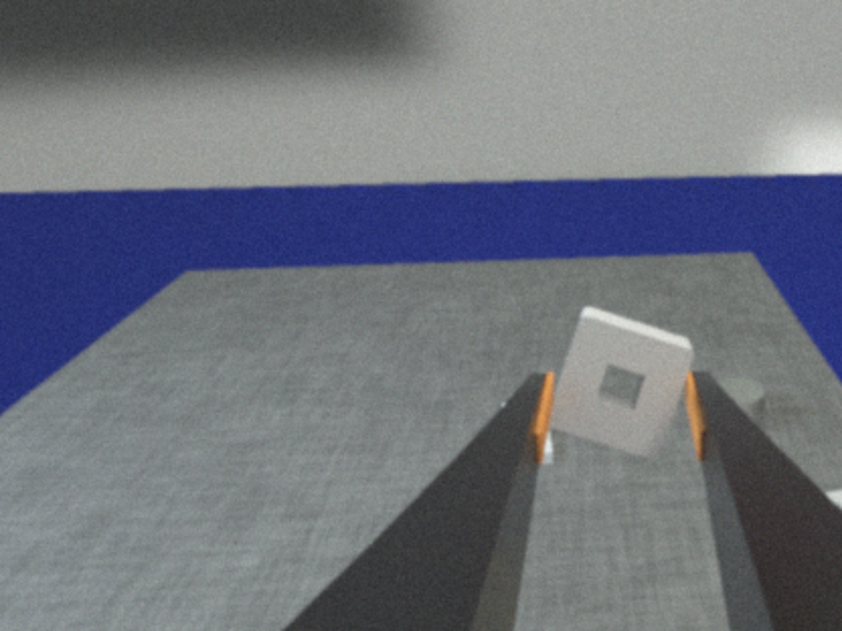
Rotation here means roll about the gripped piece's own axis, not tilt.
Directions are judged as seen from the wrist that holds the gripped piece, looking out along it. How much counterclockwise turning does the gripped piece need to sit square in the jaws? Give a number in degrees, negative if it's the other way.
19

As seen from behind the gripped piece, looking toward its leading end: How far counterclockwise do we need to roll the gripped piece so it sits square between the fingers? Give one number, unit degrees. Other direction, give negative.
19

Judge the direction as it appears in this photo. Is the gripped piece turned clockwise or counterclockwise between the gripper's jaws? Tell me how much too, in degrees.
19 deg clockwise
